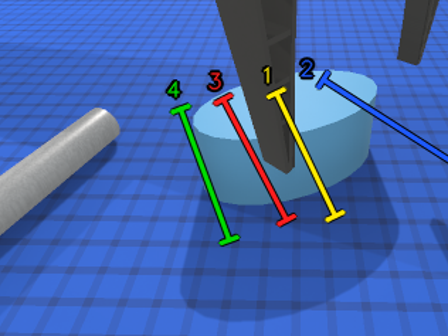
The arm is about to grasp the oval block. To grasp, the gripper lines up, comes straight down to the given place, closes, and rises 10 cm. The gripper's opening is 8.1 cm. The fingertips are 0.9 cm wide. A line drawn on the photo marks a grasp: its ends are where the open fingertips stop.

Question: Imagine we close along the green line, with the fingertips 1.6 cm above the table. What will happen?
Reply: It slips out as the fingers close.
